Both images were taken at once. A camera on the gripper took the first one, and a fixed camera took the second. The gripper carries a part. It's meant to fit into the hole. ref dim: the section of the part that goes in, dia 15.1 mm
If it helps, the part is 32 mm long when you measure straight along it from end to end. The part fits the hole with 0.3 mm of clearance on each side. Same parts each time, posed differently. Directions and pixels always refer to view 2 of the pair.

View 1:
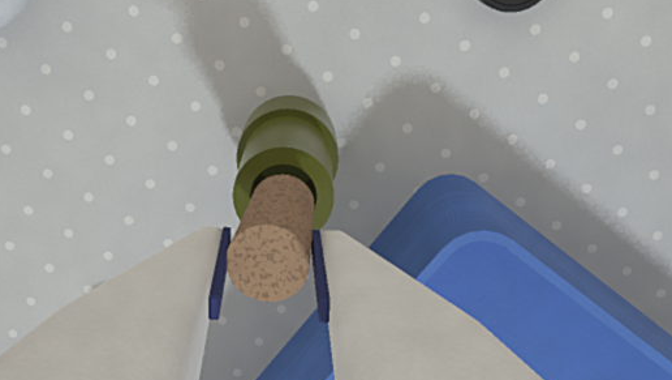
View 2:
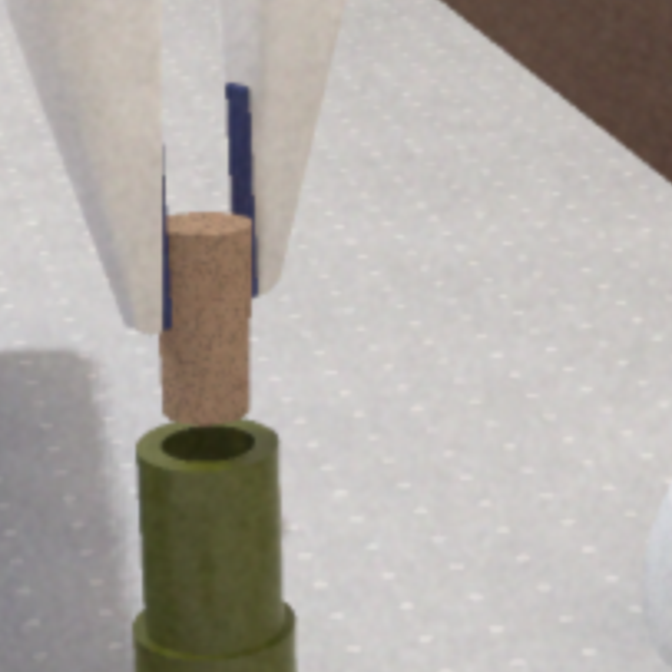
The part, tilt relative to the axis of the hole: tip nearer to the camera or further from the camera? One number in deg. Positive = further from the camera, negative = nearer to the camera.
-4
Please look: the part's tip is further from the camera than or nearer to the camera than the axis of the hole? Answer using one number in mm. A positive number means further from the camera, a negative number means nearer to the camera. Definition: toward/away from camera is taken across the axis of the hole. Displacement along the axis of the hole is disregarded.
-0.1
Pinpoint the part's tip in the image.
[206, 411]
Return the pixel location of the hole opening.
[207, 443]

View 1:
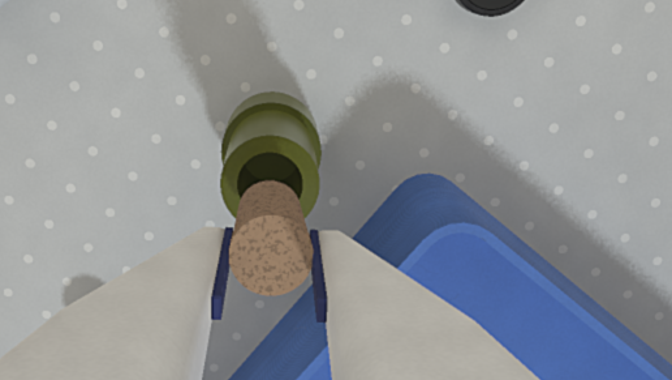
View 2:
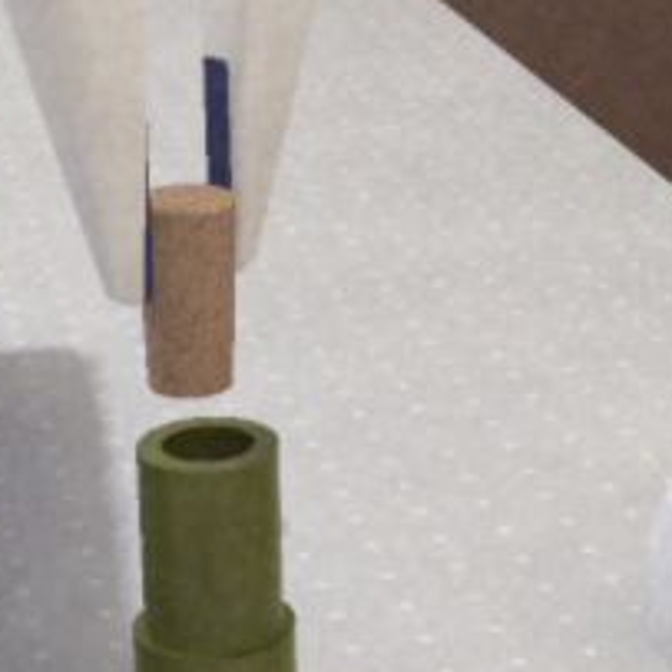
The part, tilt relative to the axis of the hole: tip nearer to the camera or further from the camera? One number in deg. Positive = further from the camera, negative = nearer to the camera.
2
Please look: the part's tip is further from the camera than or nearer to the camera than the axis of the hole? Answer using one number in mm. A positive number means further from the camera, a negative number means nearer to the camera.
2.5
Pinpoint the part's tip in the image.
[190, 381]
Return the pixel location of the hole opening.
[207, 443]

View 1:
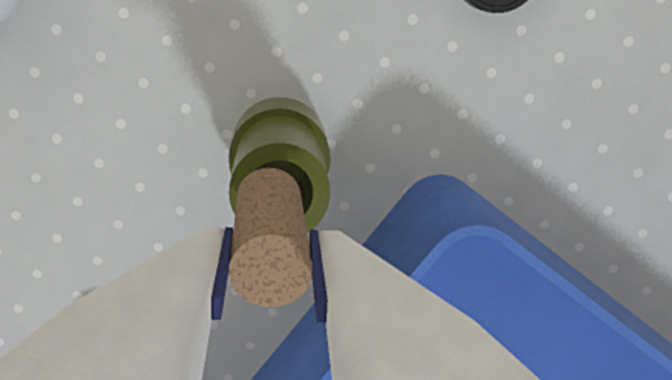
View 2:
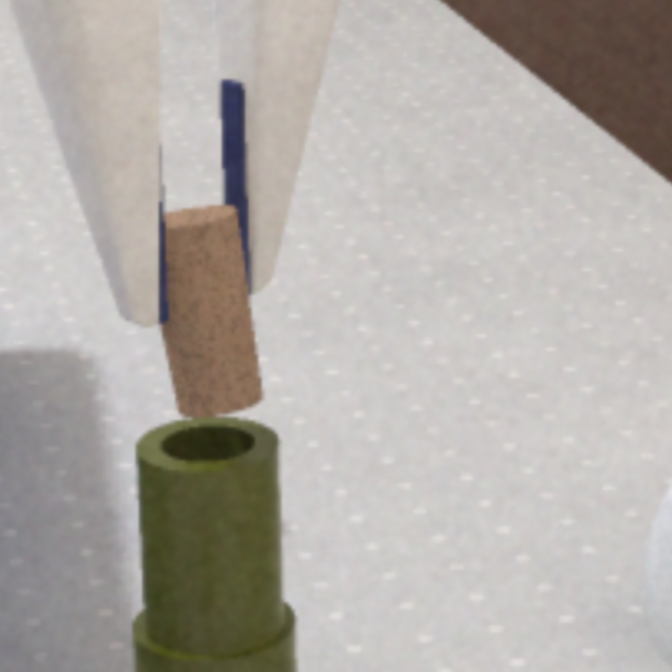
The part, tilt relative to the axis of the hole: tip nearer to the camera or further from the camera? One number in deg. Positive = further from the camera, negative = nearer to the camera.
-7
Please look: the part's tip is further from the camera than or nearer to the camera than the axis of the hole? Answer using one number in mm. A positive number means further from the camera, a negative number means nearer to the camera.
0.9
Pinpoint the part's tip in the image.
[221, 404]
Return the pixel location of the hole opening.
[207, 443]

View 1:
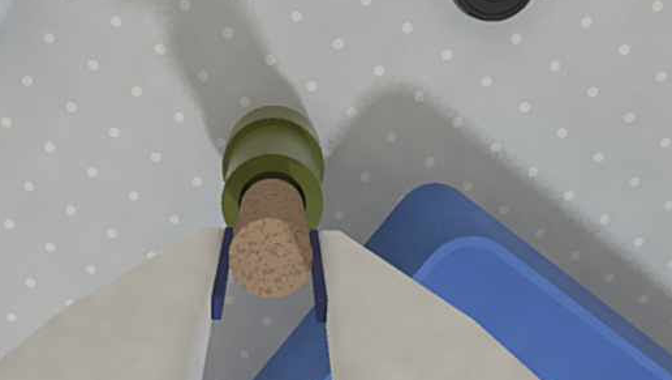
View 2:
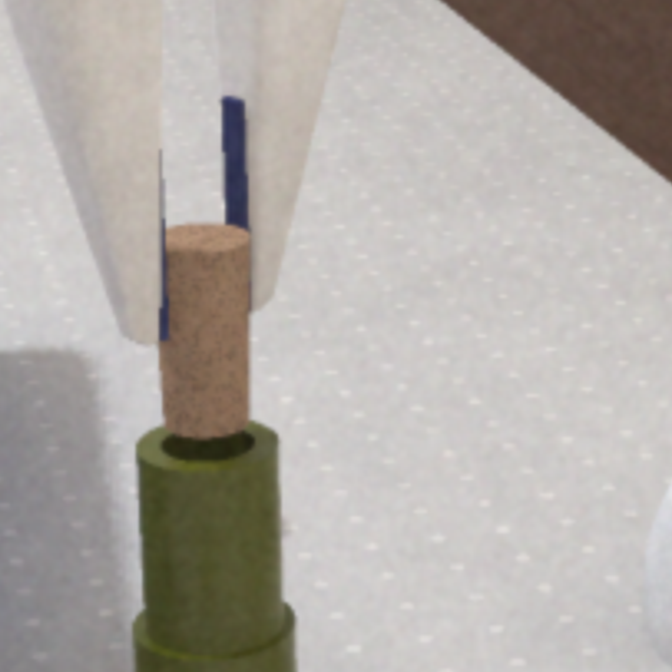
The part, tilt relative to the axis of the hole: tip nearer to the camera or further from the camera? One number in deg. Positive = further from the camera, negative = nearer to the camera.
0
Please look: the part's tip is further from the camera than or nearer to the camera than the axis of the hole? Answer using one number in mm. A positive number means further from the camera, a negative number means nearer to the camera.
0.0
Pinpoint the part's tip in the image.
[207, 421]
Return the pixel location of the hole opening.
[207, 443]

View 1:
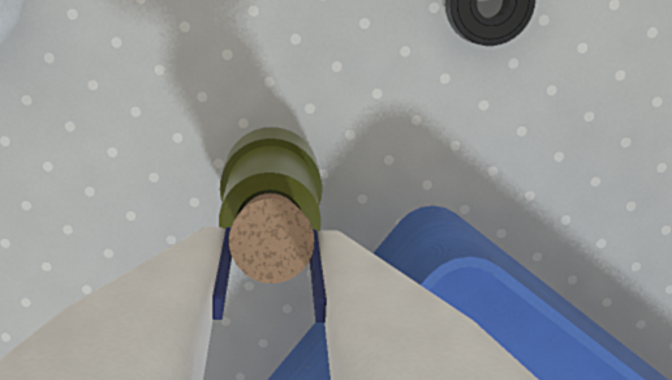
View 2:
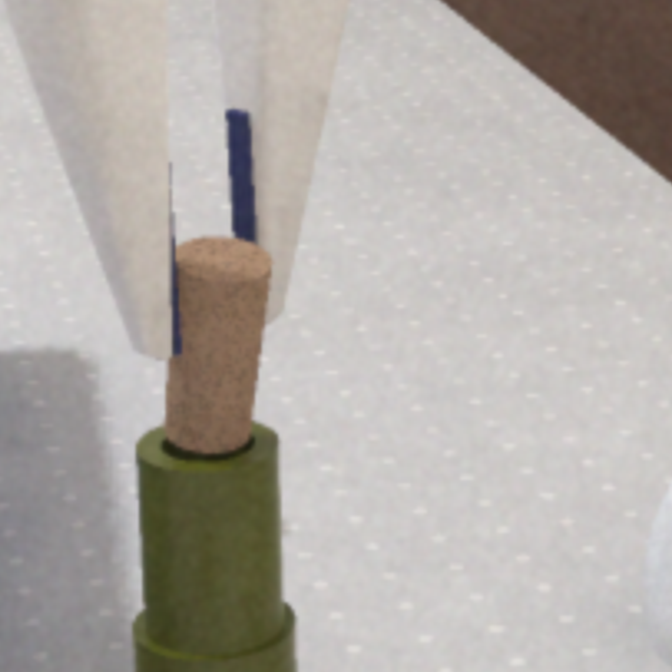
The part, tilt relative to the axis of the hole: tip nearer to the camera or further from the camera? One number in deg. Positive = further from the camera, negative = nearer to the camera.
8
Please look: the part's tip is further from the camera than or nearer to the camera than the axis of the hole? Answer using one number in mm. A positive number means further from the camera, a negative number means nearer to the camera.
-0.2
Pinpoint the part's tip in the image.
[207, 430]
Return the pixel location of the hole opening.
[207, 443]
